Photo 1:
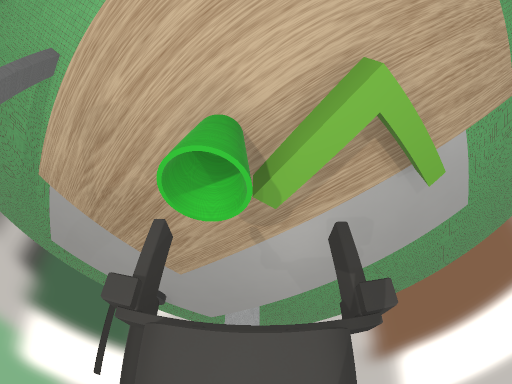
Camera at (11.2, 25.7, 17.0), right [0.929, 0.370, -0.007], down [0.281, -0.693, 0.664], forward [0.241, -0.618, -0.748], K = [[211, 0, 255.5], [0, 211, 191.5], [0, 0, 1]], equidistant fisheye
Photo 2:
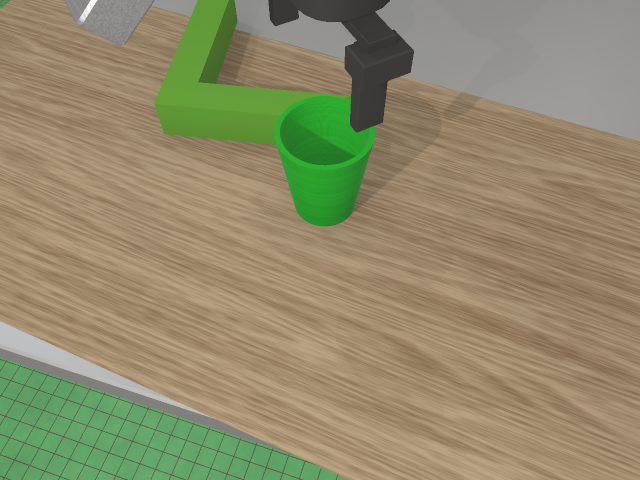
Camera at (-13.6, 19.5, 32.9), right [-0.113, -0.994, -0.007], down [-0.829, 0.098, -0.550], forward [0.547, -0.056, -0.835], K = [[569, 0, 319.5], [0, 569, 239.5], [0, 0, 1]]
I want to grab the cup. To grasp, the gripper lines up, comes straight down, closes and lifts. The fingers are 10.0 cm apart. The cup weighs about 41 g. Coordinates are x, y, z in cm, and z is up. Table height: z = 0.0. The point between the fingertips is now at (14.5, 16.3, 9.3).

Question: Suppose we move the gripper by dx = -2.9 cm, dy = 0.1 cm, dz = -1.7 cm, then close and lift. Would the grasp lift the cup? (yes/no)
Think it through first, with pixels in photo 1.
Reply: Open fingertips: (138, 194) and (288, 196)
Their height above the table: 7.5 cm
Way in: clear.
Between the pads: nothing. They close 0.3 cm short of it.
Answer: no
